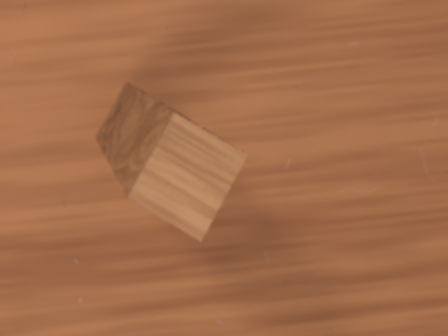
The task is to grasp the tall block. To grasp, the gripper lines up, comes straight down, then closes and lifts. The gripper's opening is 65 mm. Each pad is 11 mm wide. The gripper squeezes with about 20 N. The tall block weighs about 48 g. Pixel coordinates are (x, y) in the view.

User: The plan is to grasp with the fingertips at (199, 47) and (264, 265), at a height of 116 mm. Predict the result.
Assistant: A finger catches its edge, and pushes it aside.
